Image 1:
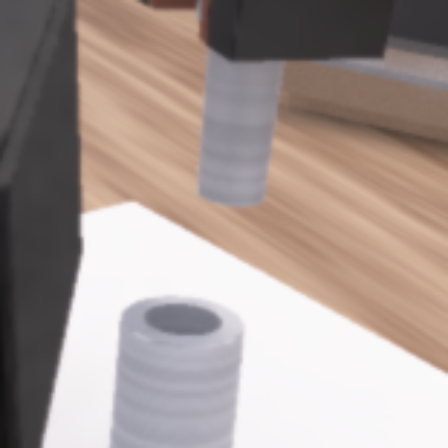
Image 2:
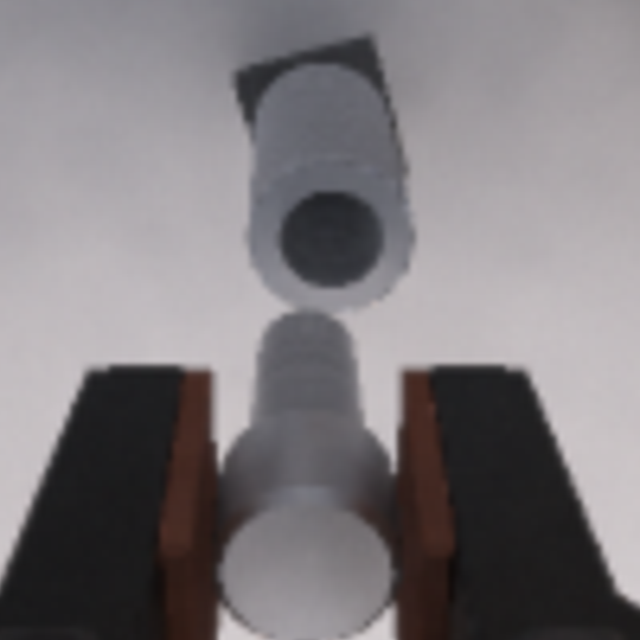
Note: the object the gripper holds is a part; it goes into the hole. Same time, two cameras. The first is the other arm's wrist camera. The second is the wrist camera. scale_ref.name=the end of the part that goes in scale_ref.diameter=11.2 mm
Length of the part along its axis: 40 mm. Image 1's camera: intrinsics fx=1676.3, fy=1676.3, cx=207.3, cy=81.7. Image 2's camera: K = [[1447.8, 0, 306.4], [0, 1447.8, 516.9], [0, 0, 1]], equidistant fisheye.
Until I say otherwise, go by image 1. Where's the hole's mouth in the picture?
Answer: (183, 319)

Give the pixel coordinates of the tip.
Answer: (230, 194)

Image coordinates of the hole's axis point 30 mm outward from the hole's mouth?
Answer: (200, 132)

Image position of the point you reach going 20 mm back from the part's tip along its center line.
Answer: (244, 65)

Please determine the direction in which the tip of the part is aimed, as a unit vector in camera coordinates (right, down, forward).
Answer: [-0.10, 0.96, 0.27]

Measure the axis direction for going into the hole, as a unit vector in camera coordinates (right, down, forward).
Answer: [-0.09, 0.96, 0.26]

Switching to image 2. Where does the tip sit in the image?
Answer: (306, 354)

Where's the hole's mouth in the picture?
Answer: (331, 239)

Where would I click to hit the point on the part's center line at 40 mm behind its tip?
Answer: (306, 575)

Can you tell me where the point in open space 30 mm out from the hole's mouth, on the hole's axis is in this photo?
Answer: (340, 352)

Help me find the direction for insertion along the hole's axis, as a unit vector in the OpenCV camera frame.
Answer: [-0.01, -0.53, 0.85]

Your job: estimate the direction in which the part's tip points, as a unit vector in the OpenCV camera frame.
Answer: [0.00, -0.54, 0.84]

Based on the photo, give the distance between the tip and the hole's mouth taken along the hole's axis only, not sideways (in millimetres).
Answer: 21 mm

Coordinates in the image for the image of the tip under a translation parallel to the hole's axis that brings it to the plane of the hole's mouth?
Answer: (304, 275)

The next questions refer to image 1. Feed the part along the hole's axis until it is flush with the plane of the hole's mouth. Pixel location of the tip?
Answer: (217, 324)

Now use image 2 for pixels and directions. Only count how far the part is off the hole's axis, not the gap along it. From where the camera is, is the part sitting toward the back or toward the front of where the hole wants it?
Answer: back

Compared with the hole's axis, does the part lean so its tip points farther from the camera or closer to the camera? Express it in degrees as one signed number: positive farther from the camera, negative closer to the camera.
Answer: -0.3
